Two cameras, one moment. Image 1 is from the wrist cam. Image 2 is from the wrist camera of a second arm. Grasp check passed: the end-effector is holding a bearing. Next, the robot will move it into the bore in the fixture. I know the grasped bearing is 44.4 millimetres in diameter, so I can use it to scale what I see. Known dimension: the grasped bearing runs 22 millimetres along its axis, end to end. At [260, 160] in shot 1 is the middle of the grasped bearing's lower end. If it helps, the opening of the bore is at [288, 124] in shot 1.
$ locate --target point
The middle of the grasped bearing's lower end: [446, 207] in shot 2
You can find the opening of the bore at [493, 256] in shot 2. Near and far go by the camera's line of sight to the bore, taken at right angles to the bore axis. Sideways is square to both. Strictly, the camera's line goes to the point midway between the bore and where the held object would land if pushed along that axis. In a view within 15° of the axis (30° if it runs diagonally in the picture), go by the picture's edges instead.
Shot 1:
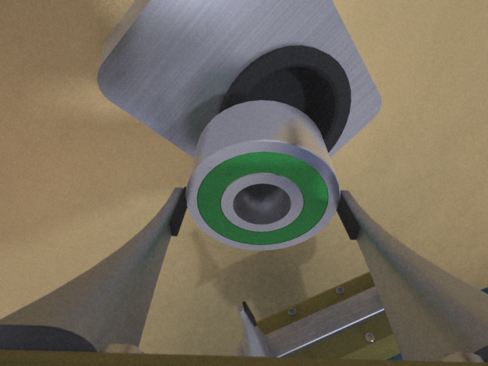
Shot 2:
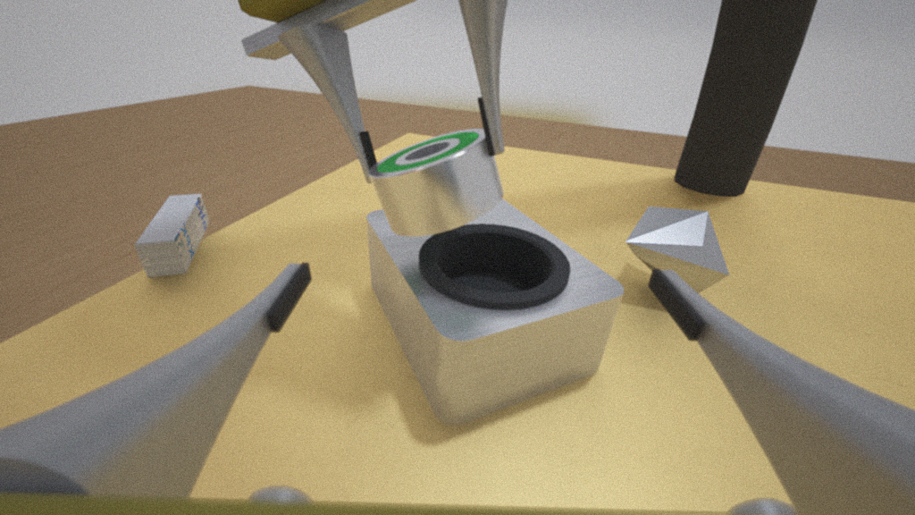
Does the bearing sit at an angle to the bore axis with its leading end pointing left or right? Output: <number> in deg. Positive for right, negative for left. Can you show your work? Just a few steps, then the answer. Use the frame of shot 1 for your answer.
Leading end at [260, 160]
20 mm back along its center line: [261, 200]
If it were straight, that would be at [284, 195]
The difference has a component of 20.2 px left
At about 3.35 px/mm, that's 20.2 / 3.35 = 6.0 mm
Its tail end leans asin(6.0 / 20) = 17° that way, so its leading end points right
=> 17

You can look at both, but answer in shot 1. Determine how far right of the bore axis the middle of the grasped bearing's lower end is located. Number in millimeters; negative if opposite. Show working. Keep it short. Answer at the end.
Leading end at [260, 160], bore at [288, 124]
Gap along the axis ≈ 18.4 mm
Pushed straight in, it lands at [242, 136]
Its miss has a component of 41.7 px left
Scale that way ≈ 2.51 px/mm
Offset = 41.7 / 2.51 = 16.6 mm
=> -16.6
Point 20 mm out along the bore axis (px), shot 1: [313, 148]
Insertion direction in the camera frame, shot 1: [-0.32, -0.58, 0.75]
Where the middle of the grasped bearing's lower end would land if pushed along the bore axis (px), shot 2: [444, 249]

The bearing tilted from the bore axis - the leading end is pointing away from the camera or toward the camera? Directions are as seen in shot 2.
Toward
